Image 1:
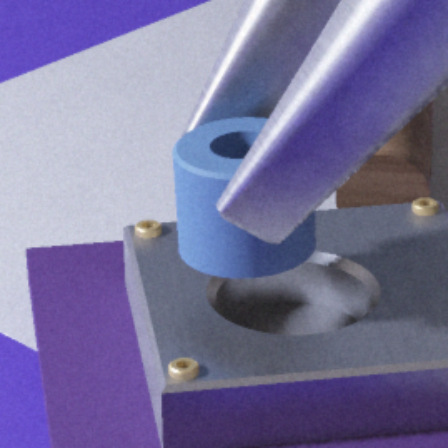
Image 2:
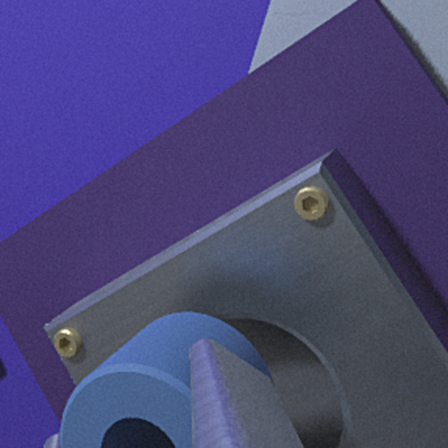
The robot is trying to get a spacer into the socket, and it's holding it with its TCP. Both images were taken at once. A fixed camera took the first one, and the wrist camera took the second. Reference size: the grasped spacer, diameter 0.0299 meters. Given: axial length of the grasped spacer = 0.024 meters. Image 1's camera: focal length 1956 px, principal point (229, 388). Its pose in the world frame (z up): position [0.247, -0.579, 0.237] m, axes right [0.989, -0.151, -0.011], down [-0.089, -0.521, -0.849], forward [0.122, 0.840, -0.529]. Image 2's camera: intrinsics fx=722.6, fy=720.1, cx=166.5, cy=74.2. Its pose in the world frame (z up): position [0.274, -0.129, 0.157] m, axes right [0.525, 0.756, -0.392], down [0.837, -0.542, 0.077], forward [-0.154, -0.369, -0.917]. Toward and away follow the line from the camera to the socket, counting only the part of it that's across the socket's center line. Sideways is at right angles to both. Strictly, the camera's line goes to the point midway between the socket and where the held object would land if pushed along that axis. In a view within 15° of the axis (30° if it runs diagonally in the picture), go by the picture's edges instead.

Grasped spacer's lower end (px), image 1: (247, 245)
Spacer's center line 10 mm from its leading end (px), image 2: (176, 419)
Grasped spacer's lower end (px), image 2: (197, 393)

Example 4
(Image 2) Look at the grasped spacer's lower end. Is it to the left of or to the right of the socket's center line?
Left
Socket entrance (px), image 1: (293, 290)
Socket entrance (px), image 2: (251, 408)

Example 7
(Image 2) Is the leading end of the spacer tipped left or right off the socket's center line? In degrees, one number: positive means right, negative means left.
2
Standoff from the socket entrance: 12.6 mm
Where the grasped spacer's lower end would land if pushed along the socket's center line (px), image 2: (220, 362)
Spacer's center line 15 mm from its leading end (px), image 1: (244, 182)
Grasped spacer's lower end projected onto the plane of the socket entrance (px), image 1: (247, 296)
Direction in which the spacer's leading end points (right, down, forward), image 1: [0.05, 0.85, 0.53]

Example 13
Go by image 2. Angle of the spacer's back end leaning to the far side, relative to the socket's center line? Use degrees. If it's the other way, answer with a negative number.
-1
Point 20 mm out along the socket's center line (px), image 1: (293, 209)

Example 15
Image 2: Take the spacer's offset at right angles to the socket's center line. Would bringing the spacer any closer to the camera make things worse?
Yes

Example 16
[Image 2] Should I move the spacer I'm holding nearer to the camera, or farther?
I should move it farther.

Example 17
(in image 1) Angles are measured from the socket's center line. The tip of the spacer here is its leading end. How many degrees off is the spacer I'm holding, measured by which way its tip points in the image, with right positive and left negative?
2°

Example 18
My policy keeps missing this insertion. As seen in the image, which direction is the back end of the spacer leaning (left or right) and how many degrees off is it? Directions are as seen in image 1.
Left, 2 degrees

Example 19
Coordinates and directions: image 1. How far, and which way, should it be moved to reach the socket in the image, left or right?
10.1 mm right

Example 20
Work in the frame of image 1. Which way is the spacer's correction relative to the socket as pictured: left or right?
Right
